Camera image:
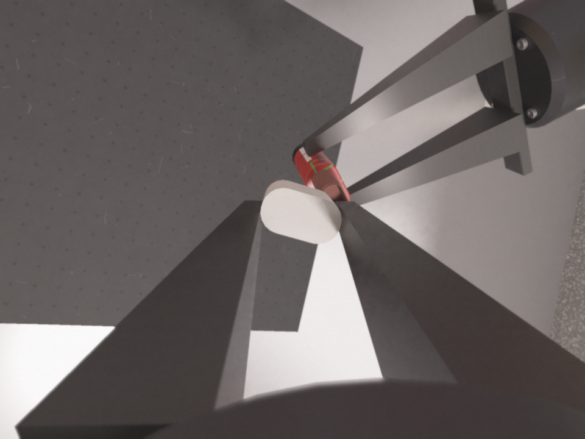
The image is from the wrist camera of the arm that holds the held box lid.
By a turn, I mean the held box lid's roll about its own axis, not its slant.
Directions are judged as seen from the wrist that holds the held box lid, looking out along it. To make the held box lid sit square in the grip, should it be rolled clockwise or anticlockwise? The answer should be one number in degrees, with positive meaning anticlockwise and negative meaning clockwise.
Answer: 16
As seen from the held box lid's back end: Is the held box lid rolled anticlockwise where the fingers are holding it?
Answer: No
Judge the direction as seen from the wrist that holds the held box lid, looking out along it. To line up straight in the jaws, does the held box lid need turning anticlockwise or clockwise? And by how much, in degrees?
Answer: Anticlockwise, 16°
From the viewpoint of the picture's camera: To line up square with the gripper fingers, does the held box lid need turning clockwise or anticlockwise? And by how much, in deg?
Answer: Anticlockwise, 16°
